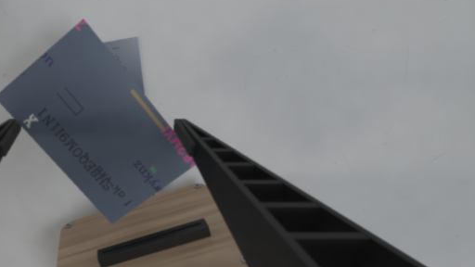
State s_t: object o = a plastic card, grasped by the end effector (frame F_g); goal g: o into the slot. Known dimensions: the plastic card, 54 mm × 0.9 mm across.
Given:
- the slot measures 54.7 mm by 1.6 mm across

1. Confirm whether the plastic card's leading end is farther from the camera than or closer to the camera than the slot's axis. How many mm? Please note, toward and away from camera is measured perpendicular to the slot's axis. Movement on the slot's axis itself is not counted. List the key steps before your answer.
Tip at [154, 194], slot at [150, 237]
Gap along the axis ≈ 27.2 mm
Pushed straight in, it lands at [168, 238]
Its miss has a component of 5.0 px closer to the camera
Scale that way ≈ 1.23 px/mm
Offset = 5.0 / 1.23 = 4.1 mm
Answer: closer, 4.1 mm
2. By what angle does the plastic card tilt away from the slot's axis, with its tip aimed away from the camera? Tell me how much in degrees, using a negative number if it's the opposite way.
-3
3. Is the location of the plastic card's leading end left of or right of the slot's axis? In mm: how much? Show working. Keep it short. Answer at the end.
Tip at [154, 194], slot at [150, 237]
Gap along the axis ≈ 27.2 mm
Pushed straight in, it lands at [168, 238]
Its miss has a component of 16.3 px right
Scale that way ≈ 1.9 px/mm
Offset = 16.3 / 1.9 = 8.6 mm
Answer: right, 8.6 mm
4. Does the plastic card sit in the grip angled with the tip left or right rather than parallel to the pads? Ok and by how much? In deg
right, 40°
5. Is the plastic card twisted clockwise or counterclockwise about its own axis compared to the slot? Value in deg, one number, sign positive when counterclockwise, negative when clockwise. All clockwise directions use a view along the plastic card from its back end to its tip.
-2
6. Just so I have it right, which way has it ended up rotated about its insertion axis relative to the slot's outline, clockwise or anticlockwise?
Clockwise
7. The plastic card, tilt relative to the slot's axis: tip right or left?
right
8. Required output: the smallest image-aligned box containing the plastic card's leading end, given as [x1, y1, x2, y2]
[114, 163, 197, 223]
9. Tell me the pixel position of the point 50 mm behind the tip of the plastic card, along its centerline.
[89, 119]
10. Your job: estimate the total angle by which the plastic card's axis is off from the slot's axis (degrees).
22°
